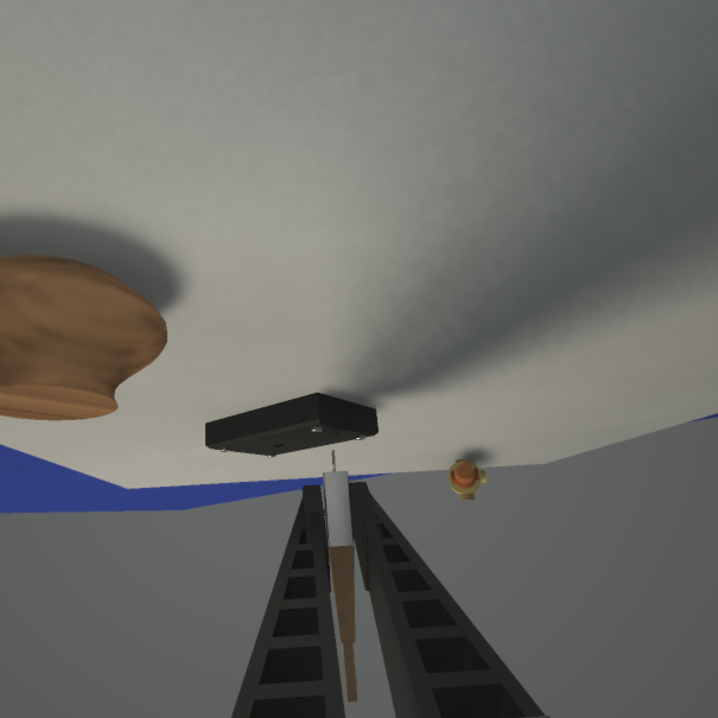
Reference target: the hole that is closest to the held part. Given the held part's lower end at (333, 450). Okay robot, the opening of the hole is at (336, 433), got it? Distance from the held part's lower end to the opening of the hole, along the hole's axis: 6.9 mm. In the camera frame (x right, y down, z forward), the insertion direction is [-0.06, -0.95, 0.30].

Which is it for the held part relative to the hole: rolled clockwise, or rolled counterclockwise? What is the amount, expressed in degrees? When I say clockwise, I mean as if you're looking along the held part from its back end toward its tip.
Hard to tell from this view: somewhere between 71.0 degrees clockwise and 26.0 degrees clockwise. A closer look or another angle would help.
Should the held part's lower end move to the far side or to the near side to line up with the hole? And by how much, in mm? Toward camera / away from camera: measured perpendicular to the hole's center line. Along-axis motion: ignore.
Unclear from this view: somewhere between 2.0 mm to the far side and 12.0 mm to the far side. I'd look again from closer, or from another side.
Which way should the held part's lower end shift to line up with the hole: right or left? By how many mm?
right, 1.8 mm
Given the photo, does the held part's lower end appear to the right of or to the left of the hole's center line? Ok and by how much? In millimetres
left, 1.8 mm
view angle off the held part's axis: 81.0 degrees
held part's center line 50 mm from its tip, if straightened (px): (345, 595)
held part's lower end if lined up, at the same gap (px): (338, 451)
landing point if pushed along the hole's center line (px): (331, 432)
